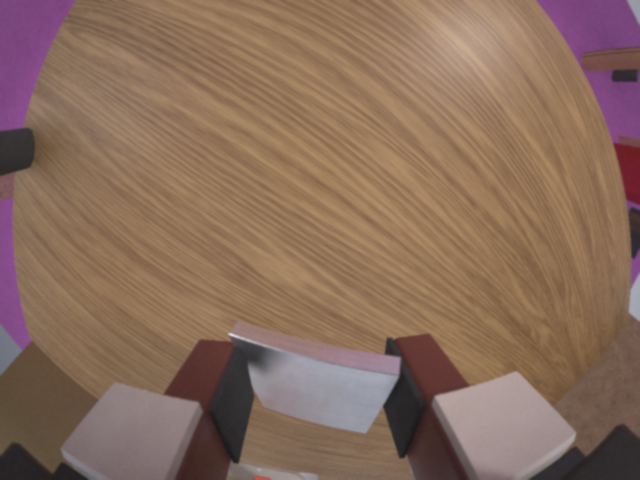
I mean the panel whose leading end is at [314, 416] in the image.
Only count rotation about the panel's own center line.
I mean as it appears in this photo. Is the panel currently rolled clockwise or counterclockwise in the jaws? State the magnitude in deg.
Clockwise, 18°
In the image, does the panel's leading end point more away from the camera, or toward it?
Away
